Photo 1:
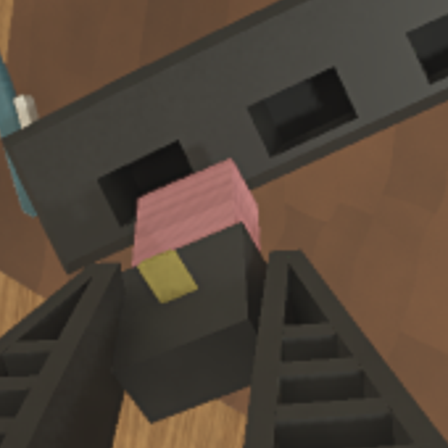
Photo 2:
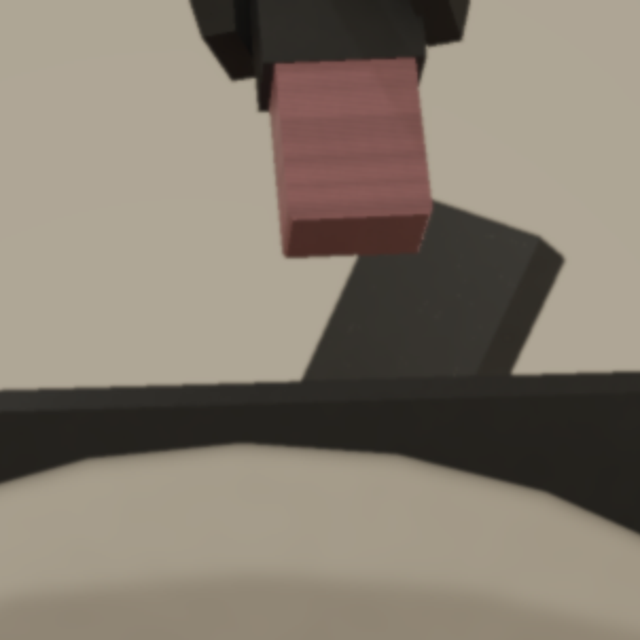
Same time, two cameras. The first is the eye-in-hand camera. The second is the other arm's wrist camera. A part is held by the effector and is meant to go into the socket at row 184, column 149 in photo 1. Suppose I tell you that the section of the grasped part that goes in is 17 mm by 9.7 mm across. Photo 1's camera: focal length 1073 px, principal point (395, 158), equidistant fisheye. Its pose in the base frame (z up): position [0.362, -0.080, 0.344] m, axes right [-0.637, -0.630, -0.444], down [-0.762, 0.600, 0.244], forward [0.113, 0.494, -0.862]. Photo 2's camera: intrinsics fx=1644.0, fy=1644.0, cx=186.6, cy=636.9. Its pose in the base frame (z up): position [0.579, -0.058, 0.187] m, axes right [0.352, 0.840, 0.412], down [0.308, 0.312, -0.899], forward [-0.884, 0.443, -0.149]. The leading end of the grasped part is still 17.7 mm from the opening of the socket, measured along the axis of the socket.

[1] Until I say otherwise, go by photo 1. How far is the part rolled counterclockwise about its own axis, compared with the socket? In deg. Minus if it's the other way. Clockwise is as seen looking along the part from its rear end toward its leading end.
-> -2

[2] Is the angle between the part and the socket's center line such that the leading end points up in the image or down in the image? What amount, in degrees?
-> 20° up

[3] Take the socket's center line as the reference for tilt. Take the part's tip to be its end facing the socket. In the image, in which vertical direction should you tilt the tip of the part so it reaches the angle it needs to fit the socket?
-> Down

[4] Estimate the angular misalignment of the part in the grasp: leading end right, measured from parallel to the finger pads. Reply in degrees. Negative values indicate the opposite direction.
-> -4

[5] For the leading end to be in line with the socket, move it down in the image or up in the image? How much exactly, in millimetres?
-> 0.6 mm down

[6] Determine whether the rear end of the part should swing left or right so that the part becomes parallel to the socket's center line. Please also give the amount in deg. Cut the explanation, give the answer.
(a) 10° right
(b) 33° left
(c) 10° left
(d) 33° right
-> c

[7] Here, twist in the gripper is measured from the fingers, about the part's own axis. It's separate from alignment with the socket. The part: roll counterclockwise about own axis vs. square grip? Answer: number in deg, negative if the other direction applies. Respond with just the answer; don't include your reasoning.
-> +19
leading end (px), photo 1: (198, 199)
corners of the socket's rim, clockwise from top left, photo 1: (96, 178), (178, 139), (202, 189), (120, 228)
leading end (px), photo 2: (356, 236)
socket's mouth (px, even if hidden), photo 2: (465, 381)
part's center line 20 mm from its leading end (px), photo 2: (341, 92)
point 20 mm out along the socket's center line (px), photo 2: (463, 209)
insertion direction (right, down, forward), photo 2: [0.03, 0.99, 0.12]
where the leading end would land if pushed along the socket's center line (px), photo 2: (359, 385)
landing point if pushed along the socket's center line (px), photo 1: (217, 181)

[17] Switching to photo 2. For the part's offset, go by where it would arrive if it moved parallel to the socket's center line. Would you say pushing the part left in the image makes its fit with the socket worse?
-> Yes
